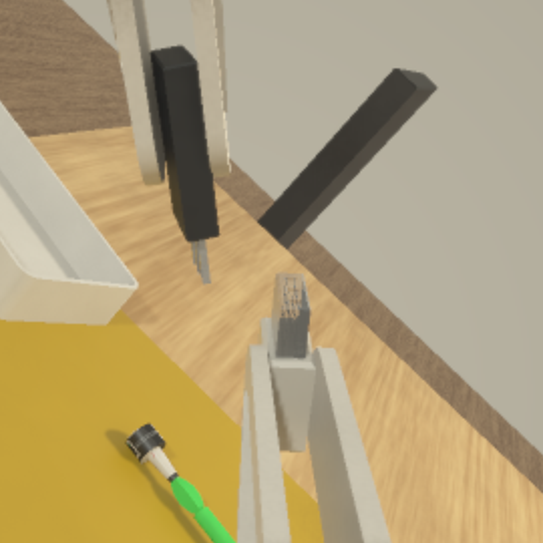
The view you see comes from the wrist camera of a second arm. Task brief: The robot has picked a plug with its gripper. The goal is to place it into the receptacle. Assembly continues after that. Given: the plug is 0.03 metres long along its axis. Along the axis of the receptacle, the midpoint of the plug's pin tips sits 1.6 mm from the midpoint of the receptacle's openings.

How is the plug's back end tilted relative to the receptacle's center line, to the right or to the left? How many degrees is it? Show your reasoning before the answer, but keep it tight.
Tip at (201, 272)
20 mm back along its center line: (183, 133)
If it were straight, that would be at (208, 132)
The difference has a component of 24.8 px to the left
At about 7.65 px/mm, that's 24.8 / 7.65 = 3.2 mm
Its back end leans asin(3.2 / 20) = 9° that way, so its tip points to the right
Answer: Left, 9 deg
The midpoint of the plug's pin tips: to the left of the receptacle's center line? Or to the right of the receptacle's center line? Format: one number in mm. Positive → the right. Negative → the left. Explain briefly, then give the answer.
Tip at (201, 272), receptacle at (292, 288)
Gap along the axis ≈ 1.6 mm
Pushed straight in, it lands at (201, 282)
Its miss has a component of 91.6 px to the left
Scale that way ≈ 7.05 px/mm
Offset = 91.6 / 7.05 = 13.0 mm
Answer: -13.0
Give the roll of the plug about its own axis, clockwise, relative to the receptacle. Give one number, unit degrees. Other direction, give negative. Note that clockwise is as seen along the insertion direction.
-11
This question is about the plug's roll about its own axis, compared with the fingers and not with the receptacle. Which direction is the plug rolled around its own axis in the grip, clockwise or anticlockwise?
Anticlockwise
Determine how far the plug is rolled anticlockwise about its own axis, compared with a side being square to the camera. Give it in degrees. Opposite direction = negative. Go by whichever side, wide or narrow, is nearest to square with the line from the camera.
+8
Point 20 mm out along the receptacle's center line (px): (307, 150)
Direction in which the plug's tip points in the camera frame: [0.15, 0.84, 0.52]
